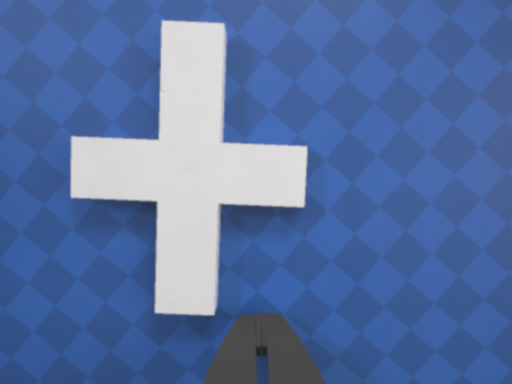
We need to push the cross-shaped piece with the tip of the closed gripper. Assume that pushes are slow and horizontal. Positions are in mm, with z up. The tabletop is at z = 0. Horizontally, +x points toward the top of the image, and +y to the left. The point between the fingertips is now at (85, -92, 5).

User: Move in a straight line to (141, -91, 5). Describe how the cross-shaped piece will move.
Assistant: It slides, and turns counterclockwise by about 15° (seen from above).
